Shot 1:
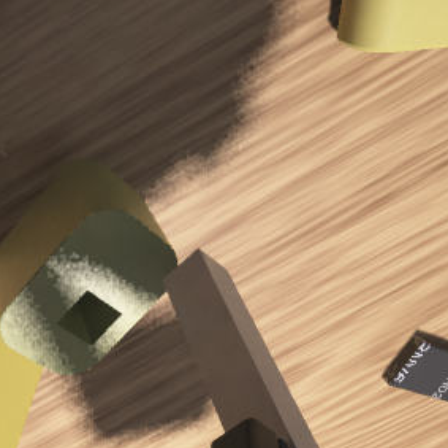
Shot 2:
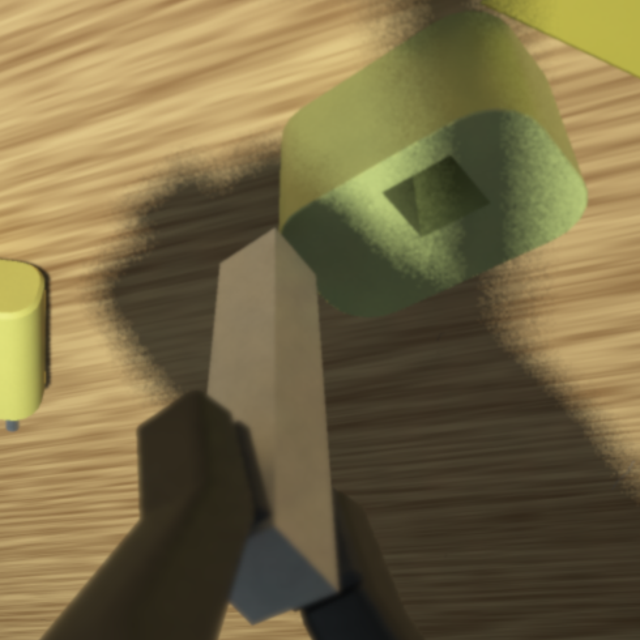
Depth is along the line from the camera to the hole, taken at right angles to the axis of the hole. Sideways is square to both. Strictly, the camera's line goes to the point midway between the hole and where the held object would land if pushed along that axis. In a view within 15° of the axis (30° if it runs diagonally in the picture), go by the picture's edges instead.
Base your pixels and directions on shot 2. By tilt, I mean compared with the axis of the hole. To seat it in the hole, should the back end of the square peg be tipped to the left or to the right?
left
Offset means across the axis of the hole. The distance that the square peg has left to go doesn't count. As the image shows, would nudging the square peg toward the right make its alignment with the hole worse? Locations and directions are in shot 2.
No
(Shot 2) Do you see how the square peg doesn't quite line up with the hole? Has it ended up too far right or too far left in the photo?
It's ended up too far left.
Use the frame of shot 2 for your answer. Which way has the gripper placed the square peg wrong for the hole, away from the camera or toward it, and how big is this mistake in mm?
Away from the camera, 6.8 mm.
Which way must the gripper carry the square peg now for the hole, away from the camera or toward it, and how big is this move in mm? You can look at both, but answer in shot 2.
Toward the camera, 6.8 mm.
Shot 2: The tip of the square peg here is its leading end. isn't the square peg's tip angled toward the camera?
no
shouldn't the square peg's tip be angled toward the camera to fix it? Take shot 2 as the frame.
yes
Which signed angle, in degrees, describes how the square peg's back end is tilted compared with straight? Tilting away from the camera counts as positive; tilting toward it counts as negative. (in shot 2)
-12°
